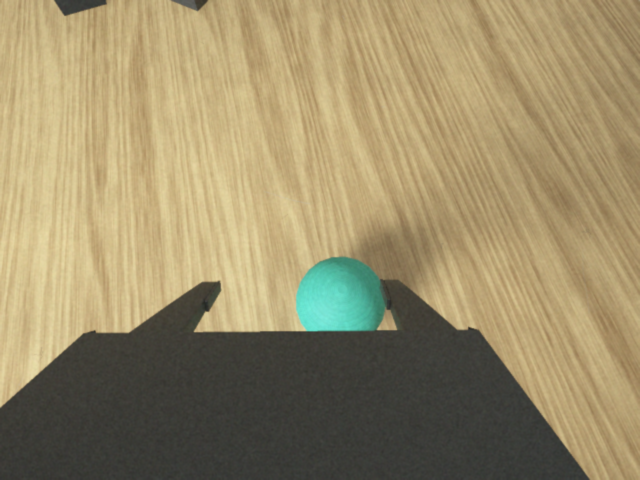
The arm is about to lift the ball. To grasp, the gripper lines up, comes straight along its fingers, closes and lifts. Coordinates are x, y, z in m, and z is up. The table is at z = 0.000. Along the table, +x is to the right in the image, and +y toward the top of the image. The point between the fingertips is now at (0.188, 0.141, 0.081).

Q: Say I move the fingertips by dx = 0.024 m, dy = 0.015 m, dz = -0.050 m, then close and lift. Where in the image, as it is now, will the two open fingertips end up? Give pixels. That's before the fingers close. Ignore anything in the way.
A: (289, 283) and (409, 282)

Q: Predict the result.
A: It's held firmly, and lifts cleanly.
